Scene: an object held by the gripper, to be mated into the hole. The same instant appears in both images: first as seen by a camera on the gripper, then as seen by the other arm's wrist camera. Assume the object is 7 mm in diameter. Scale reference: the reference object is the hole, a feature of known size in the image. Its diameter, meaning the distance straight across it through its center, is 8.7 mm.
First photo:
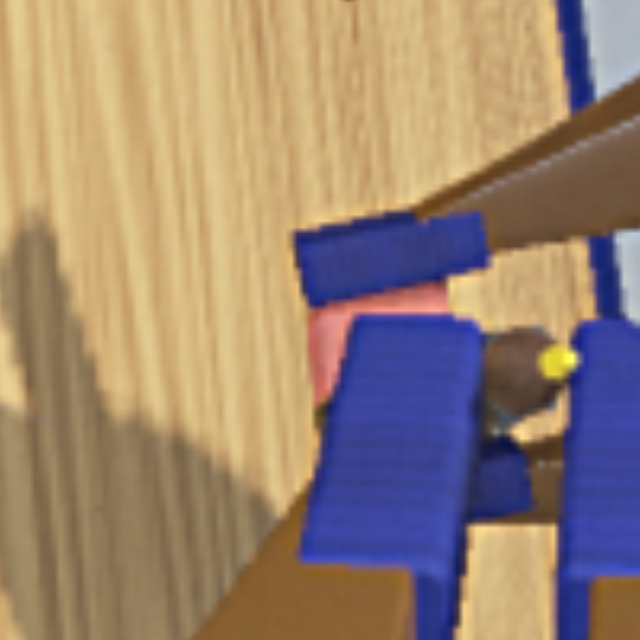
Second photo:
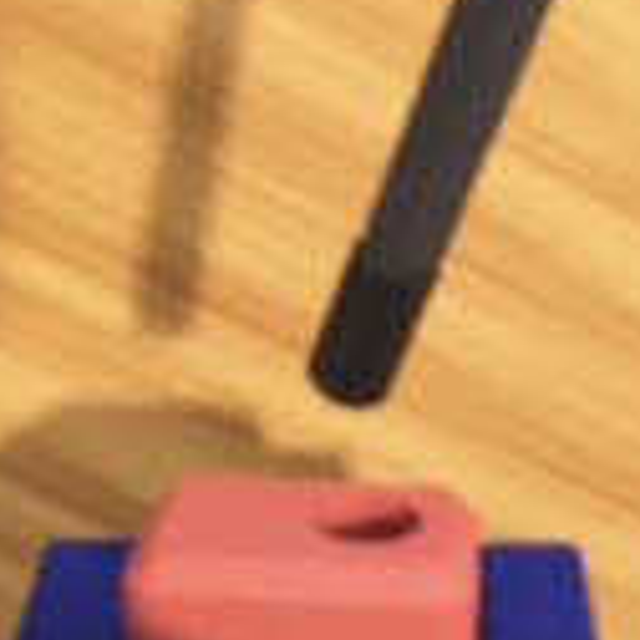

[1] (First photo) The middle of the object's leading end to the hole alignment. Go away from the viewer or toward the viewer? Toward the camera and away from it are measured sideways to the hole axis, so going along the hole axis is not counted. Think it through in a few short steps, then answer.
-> The first photo: leading end at (340, 418), hole at (381, 375)
The second photo: leading end at (343, 391), hole at (367, 520)
Let g be the gap along the axis, d the offset away from the first photo's camera, and s the offset to the right in the first photo
s ≈ -5.0 mm
In the first photo it looks 5.6 mm out along the axis: 0.31 g + 0.95 d + 0.03 s = 5.6
In the second photo it looks 9.9 mm out along the axis: 0.91 g + 0.1 d - 0.4 s = 9.9
Solving: g = 8.3 mm, d = 3.3 mm
=> Toward
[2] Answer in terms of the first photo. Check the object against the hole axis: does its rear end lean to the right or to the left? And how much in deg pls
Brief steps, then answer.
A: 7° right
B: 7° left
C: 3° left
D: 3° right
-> Leading end at (340, 418)
50 mm back along its center line: (392, 405)
If it were straight, that would be at (326, 581)
The difference has a component of 56.1 px to the right
At about 9.85 px/mm, that's 56.1 / 9.85 = 5.7 mm
Its rear end leans asin(5.7 / 50) = 7° that way, so its leading end points to the left
=> A
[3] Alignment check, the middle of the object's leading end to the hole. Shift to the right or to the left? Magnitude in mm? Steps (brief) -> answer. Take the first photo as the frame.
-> Leading end at (340, 418), hole at (381, 375)
Gap along the axis ≈ 8.3 mm
Pushed straight in, it lands at (342, 397)
Its miss has a component of 38.1 px to the left
Scale that way ≈ 7.66 px/mm
Offset = 38.1 / 7.66 = 5.0 mm
=> Right, 5.0 mm
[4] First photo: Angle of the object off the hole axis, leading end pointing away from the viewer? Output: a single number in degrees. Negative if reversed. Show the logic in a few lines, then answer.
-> Leading end at (340, 418)
50 mm back along its center line: (392, 405)
If it were straight, that would be at (326, 581)
The difference has a component of 165.8 px toward the viewer
At about 9.14 px/mm, that's 165.8 / 9.14 = 18.1 mm
Its rear end leans asin(18.1 / 50) = 21° that way, so its leading end points away from the viewer
=> +21
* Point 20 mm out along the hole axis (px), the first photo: (380, 426)
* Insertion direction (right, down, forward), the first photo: [-0.09, -0.28, 0.95]
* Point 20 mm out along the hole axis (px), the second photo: (371, 262)
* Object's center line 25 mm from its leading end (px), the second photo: (462, 96)
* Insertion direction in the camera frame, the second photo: [-0.01, 0.91, 0.42]
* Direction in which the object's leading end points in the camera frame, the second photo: [-0.33, 0.75, 0.58]
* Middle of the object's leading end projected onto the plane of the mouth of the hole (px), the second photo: (342, 490)
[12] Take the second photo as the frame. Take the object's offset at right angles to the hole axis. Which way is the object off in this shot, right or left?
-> It's off to the left.
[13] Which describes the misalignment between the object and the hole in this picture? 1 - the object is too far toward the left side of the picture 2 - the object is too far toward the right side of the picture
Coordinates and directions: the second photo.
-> 1
